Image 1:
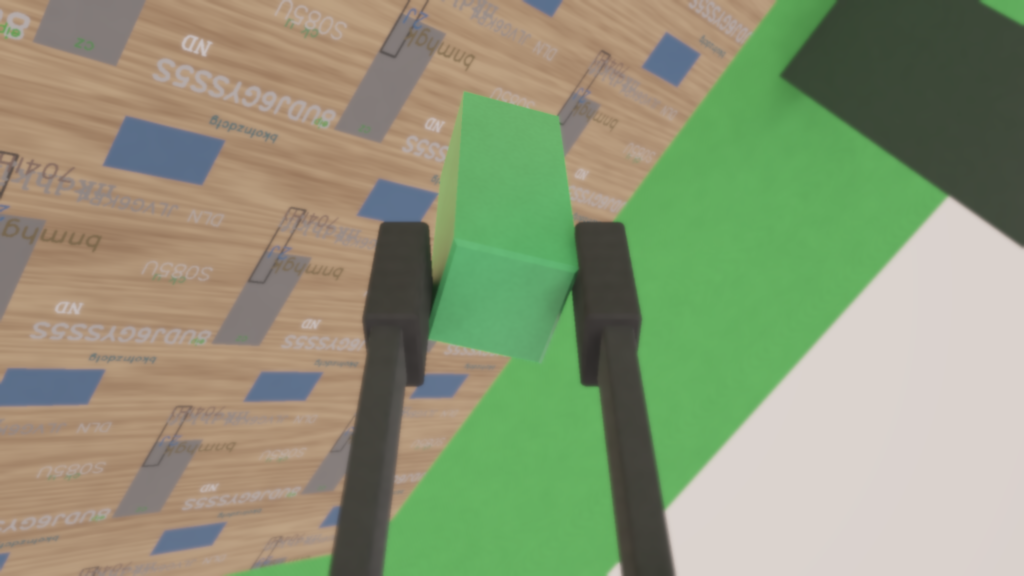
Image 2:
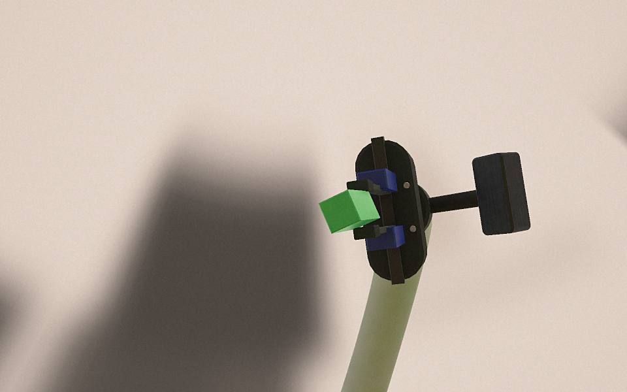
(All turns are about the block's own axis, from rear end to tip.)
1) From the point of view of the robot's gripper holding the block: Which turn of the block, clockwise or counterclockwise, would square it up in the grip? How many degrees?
Counterclockwise, 16°
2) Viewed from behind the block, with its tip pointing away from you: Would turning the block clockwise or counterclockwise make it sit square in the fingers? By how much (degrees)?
Counterclockwise, 16°
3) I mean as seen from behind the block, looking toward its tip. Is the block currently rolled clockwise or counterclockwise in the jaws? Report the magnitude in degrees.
Clockwise, 16°
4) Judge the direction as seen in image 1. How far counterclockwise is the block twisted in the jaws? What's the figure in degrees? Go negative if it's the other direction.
-16
